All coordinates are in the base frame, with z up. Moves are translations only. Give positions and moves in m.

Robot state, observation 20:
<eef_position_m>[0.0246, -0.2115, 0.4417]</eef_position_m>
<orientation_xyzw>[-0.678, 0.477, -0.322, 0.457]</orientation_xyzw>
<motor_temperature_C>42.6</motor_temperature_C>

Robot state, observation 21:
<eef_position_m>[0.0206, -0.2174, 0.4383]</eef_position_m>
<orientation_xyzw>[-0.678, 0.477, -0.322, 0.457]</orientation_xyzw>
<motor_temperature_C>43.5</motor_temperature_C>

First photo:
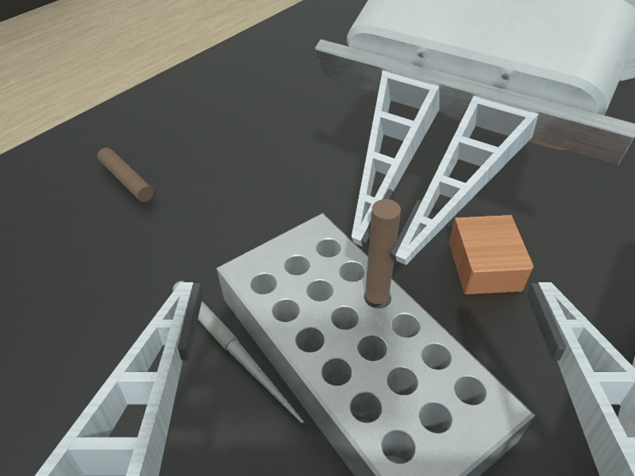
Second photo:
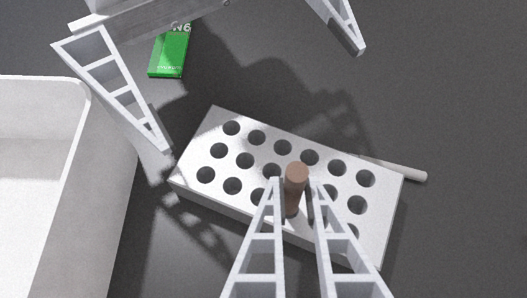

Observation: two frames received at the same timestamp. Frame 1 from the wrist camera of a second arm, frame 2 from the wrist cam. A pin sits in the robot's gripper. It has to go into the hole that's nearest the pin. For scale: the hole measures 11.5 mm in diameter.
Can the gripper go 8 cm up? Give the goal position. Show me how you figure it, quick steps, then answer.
Now at [0.0206, -0.2174, 0.4383]
Move by [0.0000, 0.0000, 0.0800]
x: 0.0206 + 0.0000 = 0.0206
y: -0.2174 + 0.0000 = -0.2174
z: 0.4383 + 0.0800 = 0.5183
Answer: [0.0206, -0.2174, 0.5183]

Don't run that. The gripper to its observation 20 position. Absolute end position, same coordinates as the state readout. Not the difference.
[0.0246, -0.2115, 0.4417]
